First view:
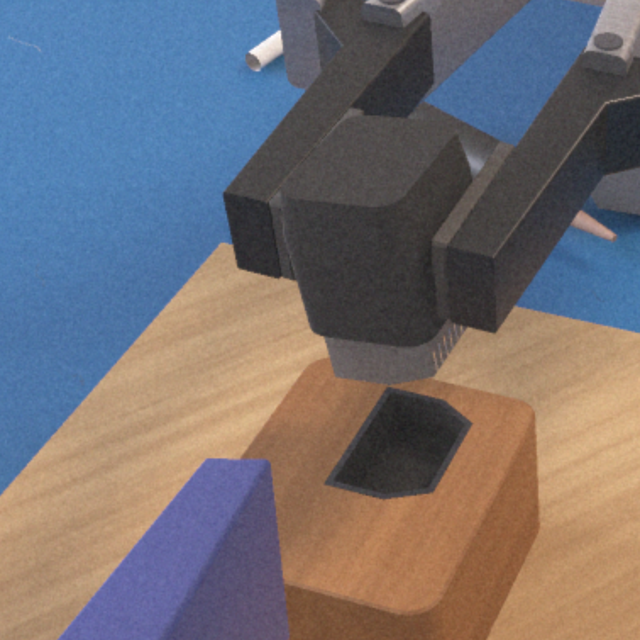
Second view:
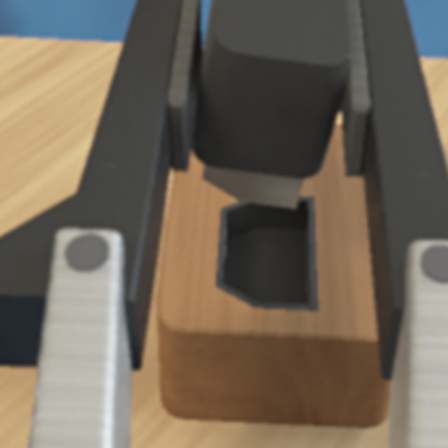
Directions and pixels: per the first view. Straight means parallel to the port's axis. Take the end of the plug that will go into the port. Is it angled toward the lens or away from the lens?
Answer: Toward the lens

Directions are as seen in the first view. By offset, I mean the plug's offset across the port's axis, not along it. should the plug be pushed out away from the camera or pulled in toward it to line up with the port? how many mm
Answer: pushed out away from the camera, 2 mm

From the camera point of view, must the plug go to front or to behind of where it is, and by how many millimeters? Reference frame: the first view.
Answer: To behind, 2 mm

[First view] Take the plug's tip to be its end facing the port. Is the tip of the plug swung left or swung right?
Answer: It's swung right.

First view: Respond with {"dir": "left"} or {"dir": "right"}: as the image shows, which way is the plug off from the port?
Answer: {"dir": "right"}
